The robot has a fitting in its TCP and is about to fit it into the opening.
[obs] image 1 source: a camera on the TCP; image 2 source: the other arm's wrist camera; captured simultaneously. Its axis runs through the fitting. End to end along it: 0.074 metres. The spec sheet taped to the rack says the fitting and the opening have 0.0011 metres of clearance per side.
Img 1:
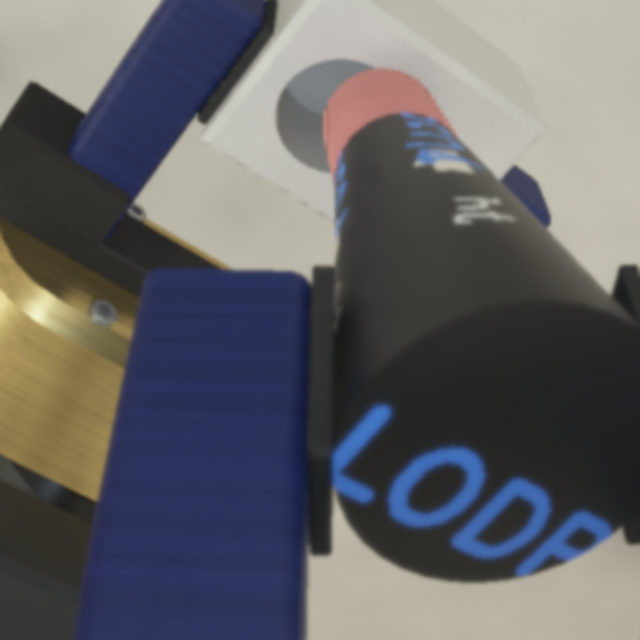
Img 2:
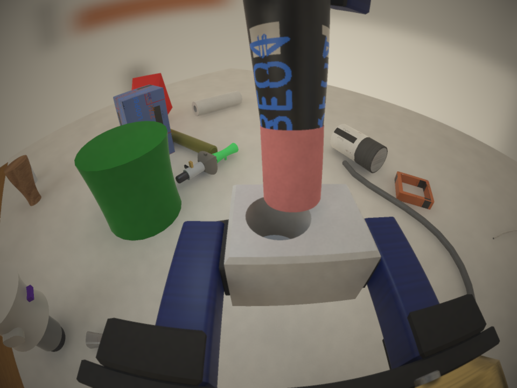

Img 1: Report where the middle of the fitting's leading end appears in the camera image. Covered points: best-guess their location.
(380, 123)

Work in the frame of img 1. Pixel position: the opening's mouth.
(339, 118)

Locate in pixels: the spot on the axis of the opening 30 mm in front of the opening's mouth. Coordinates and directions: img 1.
(341, 240)

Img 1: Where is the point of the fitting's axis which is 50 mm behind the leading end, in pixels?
(448, 293)

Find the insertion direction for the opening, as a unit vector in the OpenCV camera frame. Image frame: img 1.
[0.00, -0.51, 0.86]

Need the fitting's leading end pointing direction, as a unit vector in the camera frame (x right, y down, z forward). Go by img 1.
[-0.07, -0.34, 0.94]

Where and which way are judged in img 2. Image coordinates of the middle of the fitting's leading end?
(292, 198)

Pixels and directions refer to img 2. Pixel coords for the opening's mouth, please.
(278, 215)

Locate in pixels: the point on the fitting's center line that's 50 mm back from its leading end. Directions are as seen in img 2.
(287, 12)

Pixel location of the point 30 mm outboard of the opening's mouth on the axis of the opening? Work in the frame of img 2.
(284, 109)

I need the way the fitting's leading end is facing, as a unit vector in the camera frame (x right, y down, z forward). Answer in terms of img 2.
[0.05, 0.89, 0.45]

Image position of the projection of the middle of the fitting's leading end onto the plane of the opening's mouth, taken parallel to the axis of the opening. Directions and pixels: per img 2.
(291, 206)

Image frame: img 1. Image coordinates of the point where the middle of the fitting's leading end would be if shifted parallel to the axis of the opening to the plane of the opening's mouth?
(379, 113)

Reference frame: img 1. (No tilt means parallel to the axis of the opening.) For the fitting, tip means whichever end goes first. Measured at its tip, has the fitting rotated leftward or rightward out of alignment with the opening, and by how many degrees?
Leftward, 5°

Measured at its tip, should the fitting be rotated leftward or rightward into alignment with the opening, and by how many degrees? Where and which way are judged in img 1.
Rightward, 5°

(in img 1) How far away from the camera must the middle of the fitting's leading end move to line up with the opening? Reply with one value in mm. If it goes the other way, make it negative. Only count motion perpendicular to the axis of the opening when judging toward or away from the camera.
0.4

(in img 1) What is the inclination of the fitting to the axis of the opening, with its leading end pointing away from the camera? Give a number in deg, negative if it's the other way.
10

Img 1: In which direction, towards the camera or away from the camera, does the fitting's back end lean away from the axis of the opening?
Towards

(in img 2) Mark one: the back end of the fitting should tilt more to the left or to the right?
right

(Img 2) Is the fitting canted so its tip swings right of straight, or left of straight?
Right
